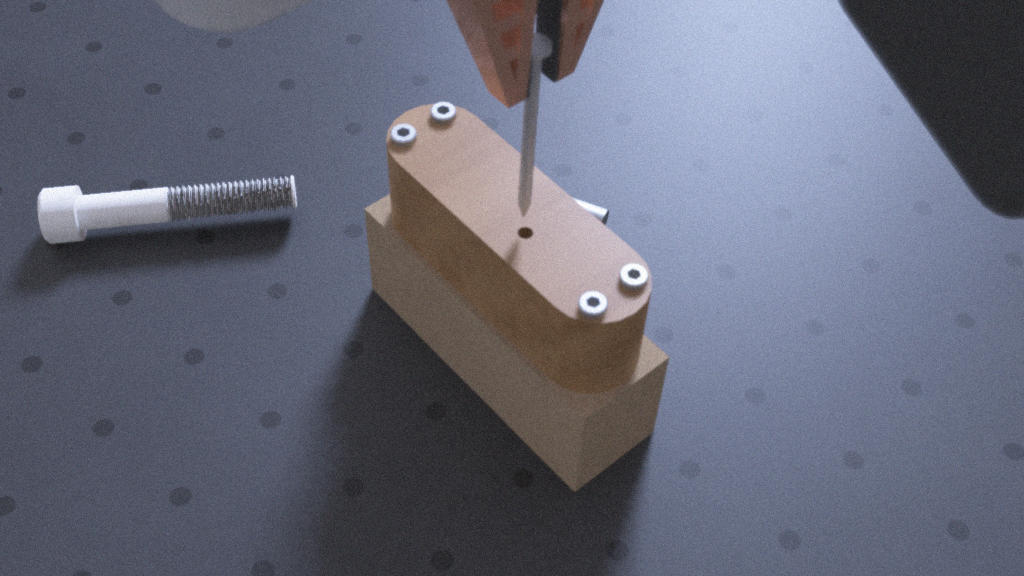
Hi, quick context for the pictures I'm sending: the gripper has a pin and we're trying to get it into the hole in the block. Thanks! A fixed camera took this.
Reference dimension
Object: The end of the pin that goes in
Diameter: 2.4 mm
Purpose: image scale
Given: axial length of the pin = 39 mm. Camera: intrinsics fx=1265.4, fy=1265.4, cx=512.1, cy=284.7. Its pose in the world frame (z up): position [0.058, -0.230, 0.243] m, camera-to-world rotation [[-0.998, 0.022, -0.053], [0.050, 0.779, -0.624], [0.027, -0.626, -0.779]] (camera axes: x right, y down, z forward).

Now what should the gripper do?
Shift the pin 0.5 mm right and 1.7 mm to the near side. Then guide it straight in.

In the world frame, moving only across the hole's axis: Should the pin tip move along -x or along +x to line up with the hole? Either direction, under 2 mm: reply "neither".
neither

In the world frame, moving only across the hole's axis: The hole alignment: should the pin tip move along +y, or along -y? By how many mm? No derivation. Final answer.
1.7 mm +y

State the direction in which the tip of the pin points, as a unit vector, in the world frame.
[0.02, 0.02, -1.00]

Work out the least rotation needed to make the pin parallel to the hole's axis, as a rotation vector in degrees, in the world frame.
[-1, 1, 0]

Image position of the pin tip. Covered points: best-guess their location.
(523, 216)

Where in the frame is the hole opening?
(525, 232)

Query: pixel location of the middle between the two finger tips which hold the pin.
(531, 82)

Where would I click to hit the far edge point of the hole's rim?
(525, 226)

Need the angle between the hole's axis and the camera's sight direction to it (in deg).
41

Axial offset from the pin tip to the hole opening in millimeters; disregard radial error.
2.5 mm

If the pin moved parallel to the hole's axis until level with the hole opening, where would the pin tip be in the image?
(523, 225)
